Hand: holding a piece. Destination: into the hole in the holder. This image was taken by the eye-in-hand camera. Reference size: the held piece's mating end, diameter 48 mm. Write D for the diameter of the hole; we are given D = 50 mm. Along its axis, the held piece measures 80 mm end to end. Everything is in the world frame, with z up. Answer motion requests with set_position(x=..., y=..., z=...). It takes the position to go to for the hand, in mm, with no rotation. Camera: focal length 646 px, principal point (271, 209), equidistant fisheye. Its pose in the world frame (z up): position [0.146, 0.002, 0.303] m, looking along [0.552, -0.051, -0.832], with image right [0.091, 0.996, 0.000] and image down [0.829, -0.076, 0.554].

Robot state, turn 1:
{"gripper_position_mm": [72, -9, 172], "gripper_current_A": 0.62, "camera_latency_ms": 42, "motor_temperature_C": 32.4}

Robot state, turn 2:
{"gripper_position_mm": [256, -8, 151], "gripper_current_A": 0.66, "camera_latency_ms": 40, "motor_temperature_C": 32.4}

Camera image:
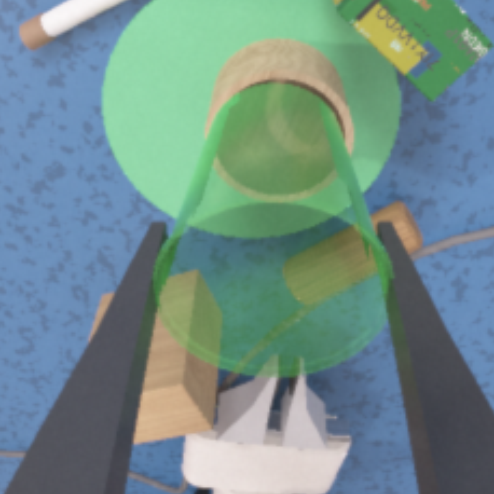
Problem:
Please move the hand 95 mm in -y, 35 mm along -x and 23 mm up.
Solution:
set_position(x=221, y=-103, z=174)
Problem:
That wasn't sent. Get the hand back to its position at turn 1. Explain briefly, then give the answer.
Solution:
Now at [256, -8, 151]
Move by [-184, -1, 21]
x: 256 - 184 = 72
y: -8 - 1 = -9
z: 151 + 21 = 172
Answer: set_position(x=72, y=-9, z=172)
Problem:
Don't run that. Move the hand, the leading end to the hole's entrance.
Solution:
set_position(x=261, y=-7, z=139)
